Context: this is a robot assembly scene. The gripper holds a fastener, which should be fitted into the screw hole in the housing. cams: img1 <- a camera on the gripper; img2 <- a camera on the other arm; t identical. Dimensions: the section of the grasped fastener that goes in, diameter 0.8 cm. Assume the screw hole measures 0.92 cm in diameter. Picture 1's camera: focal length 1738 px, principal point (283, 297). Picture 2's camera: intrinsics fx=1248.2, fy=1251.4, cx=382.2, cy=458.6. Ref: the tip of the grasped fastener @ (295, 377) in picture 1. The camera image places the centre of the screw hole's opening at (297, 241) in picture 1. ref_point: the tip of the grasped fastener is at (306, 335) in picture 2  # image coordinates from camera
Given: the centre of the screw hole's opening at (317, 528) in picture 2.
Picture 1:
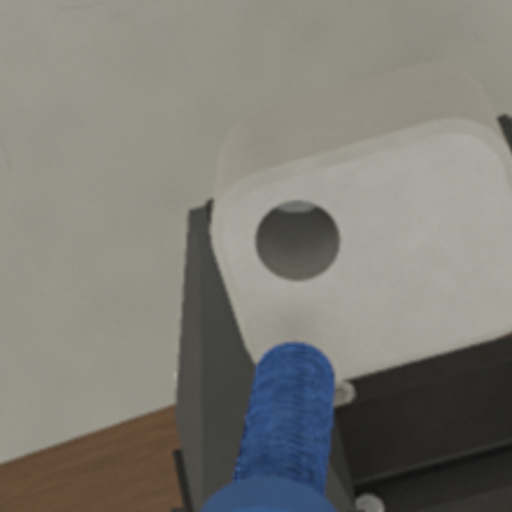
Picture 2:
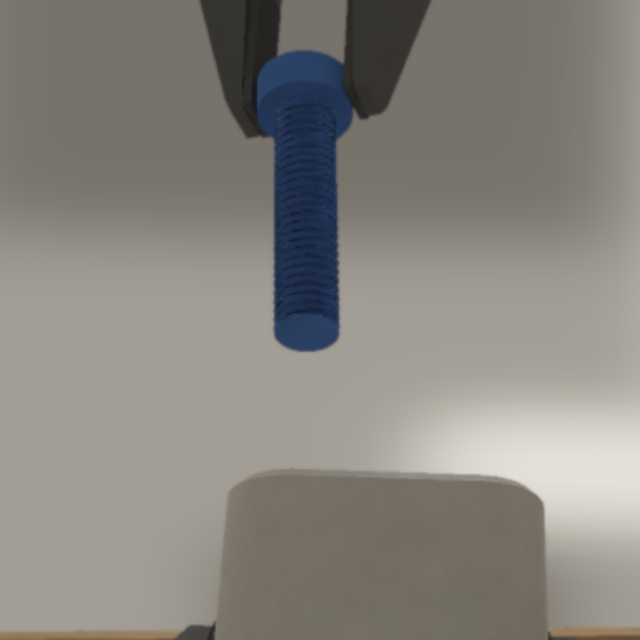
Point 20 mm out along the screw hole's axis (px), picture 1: (299, 310)
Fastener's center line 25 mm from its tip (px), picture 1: (277, 496)
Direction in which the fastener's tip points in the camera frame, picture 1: [0.07, -0.36, 0.93]
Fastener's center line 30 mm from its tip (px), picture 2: (305, 135)
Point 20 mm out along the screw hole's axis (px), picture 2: (325, 374)
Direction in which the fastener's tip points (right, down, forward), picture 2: [0.03, 0.89, -0.45]
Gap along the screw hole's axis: 0.0218 m
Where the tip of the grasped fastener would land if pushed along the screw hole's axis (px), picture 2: (295, 508)
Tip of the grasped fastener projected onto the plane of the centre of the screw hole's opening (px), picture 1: (294, 295)
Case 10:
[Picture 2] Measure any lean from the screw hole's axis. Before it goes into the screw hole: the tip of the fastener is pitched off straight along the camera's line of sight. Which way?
Toward the lens
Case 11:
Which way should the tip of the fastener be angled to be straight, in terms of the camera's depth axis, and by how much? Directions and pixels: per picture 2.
Away from the camera, 2°
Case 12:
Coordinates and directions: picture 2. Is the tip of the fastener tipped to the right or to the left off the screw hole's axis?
Right
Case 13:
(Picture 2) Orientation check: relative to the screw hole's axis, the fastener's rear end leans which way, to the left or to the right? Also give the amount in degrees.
Left, 4°
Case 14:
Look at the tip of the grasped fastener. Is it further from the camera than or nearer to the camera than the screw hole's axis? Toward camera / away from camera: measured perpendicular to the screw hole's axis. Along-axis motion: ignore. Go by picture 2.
Nearer
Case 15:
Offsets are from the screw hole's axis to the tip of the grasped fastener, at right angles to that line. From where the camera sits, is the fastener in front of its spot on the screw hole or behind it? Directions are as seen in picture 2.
in front
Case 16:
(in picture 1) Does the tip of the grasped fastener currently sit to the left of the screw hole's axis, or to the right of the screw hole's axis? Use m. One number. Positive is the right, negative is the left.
-0.0005
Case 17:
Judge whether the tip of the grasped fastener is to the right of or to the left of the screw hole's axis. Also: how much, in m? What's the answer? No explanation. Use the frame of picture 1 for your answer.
Left, 0.0005 m
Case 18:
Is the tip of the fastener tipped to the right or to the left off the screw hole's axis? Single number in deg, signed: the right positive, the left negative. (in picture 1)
+4
